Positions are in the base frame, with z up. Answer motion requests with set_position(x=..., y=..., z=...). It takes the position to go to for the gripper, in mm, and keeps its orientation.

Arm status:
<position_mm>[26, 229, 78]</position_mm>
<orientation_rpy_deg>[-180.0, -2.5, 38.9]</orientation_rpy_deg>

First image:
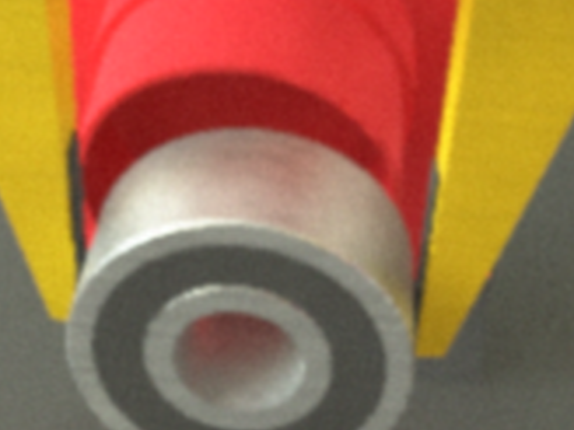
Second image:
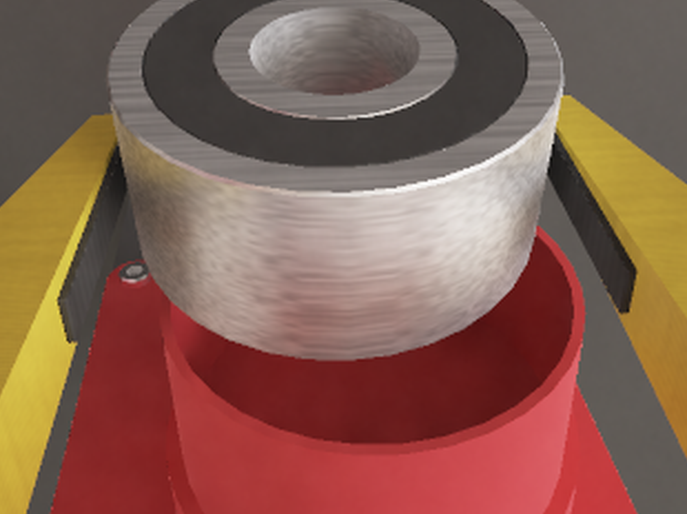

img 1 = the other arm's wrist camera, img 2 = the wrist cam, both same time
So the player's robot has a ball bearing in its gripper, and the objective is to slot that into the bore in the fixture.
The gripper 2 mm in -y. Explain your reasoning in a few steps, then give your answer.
Now at [26, 229, 78]
Move by [0, -2, 0]
x: 26 + 0 = 26
y: 229 - 2 = 227
z: 78 + 0 = 78
Final answer: set_position(x=26, y=227, z=78)
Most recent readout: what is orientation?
[-180.0, -2.5, 38.9]
